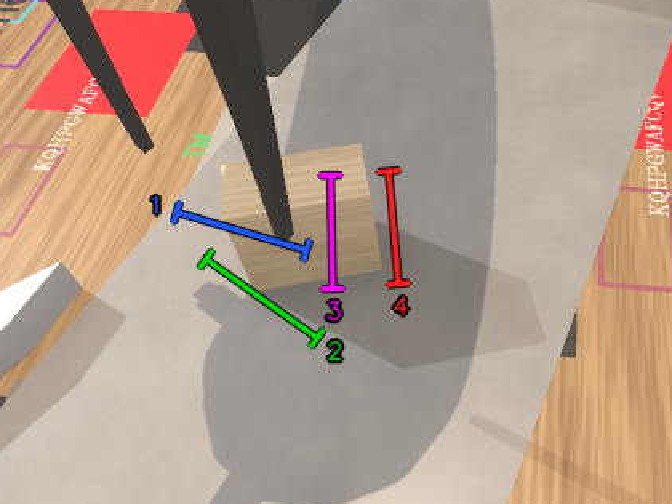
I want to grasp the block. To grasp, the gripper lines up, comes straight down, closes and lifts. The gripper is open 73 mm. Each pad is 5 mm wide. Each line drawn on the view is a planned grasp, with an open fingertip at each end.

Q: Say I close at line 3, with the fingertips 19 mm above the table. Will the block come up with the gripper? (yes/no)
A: yes
